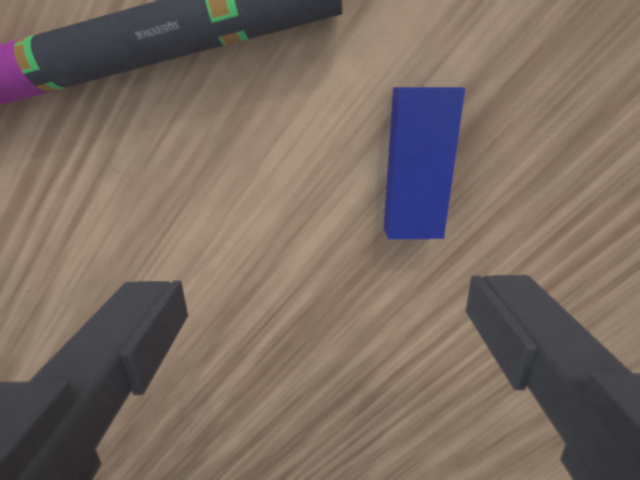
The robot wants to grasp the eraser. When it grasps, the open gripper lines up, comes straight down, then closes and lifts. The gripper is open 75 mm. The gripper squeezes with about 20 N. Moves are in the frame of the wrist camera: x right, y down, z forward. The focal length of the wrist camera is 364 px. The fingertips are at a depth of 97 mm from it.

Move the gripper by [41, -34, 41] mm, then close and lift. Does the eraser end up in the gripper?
Yes
